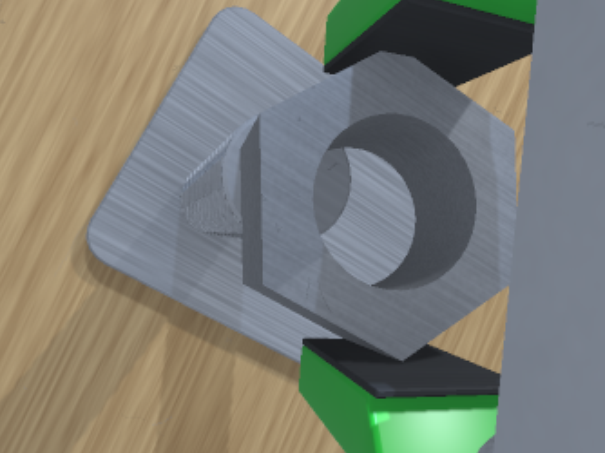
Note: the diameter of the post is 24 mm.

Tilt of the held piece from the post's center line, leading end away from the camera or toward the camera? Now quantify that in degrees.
2 degrees away
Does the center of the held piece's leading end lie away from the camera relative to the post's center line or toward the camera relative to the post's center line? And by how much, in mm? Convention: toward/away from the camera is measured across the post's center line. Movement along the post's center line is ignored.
9 mm away
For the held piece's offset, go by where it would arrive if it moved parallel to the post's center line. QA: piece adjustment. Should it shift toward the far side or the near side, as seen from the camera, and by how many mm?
Near side, 9 mm
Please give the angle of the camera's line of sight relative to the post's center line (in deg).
16
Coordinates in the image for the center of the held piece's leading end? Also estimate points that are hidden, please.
(351, 218)
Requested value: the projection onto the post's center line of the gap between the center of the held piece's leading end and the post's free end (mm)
2
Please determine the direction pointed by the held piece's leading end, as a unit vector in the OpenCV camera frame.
[-0.29, 0.02, 0.96]
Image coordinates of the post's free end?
(290, 177)
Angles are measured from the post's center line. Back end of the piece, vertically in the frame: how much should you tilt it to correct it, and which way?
6°, down
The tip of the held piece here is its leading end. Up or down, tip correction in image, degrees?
Up 6°
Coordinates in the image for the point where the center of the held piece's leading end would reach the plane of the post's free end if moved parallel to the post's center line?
(346, 218)
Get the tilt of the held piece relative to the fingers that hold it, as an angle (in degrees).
6
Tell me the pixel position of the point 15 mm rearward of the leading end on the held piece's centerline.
(383, 206)
